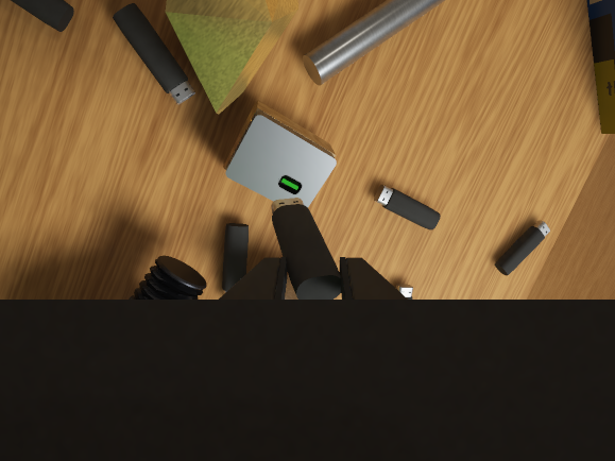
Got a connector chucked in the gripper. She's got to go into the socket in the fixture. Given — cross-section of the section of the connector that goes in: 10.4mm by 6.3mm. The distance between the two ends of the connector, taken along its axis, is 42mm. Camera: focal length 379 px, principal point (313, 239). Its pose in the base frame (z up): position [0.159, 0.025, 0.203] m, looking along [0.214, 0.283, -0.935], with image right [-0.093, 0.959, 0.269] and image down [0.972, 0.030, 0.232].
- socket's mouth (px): (290, 184)
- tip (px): (287, 206)
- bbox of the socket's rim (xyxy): [278, 175, 301, 194]
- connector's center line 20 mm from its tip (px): (300, 240)
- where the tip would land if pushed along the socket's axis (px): (281, 160)
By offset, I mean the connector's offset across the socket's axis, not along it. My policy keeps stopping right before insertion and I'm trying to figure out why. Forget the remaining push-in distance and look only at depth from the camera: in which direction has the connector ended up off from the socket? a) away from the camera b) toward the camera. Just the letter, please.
b
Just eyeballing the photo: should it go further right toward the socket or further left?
It should go further right.
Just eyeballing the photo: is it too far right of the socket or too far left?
It's too far left.
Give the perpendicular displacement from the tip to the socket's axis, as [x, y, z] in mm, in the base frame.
[10.7, 5.5, -2.5]
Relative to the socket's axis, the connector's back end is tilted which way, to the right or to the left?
right
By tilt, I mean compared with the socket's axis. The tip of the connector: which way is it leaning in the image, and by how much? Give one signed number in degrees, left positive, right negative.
7°
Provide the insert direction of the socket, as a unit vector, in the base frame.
[-0.28, 0.12, -0.95]
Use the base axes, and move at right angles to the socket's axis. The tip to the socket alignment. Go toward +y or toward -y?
+y
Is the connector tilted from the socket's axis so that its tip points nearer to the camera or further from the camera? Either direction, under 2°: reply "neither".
nearer
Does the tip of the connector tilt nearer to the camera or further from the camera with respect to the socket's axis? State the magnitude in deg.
5° nearer
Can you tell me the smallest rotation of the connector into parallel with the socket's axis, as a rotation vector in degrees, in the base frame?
[8, -3, -3]
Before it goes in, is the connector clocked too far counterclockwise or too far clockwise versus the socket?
counterclockwise
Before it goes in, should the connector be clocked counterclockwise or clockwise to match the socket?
clockwise
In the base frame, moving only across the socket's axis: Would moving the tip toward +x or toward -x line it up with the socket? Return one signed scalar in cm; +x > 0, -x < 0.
1.07
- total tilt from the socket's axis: 9°
